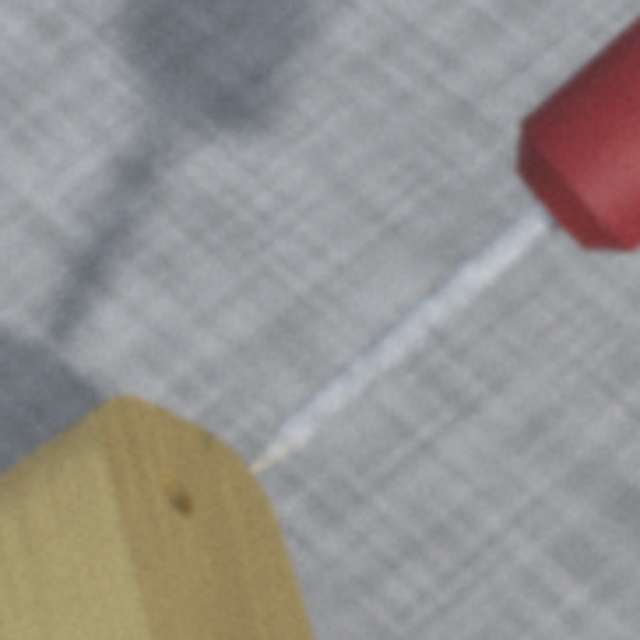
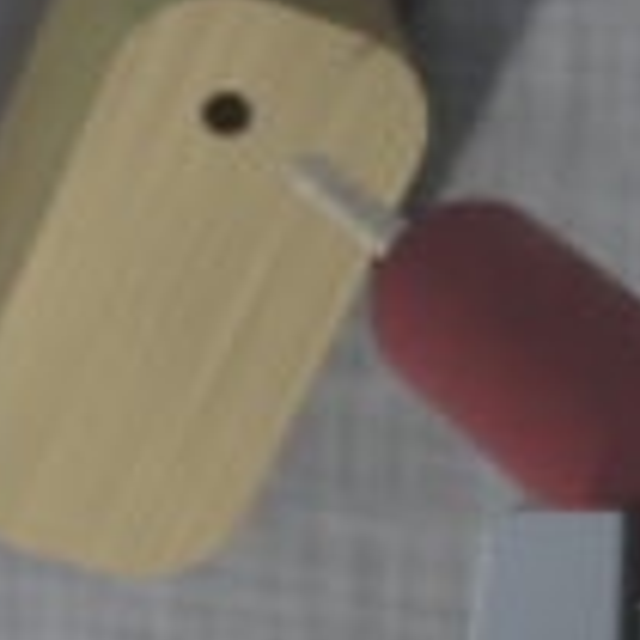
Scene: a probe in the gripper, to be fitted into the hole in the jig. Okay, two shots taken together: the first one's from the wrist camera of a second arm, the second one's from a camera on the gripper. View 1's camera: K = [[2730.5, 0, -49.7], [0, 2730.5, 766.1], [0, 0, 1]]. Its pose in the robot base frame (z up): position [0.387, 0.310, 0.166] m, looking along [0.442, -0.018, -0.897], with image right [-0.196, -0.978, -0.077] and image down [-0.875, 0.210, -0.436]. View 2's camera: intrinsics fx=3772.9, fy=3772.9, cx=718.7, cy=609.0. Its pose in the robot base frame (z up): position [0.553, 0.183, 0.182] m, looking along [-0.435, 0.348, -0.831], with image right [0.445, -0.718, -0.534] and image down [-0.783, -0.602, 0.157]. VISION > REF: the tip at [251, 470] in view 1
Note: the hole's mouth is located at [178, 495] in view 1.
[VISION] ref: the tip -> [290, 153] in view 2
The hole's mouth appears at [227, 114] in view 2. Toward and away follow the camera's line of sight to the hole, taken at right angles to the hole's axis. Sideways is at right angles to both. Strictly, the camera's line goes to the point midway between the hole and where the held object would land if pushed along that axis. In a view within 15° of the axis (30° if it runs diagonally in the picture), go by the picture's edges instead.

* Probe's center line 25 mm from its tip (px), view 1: [570, 192]
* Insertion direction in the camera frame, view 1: [-0.71, 0.44, 0.56]
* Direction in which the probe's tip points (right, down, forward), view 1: [-0.71, 0.62, 0.33]
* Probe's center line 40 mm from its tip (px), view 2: [586, 398]
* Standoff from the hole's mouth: 4 mm
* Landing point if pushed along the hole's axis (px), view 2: [282, 122]
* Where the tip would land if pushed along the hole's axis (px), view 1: [205, 500]
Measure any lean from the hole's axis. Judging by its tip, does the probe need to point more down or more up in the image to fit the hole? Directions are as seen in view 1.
up
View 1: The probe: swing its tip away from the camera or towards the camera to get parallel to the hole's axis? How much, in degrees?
Away, 14°
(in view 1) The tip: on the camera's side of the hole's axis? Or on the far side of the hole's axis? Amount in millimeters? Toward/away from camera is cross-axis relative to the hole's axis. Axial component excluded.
Far side, 3 mm
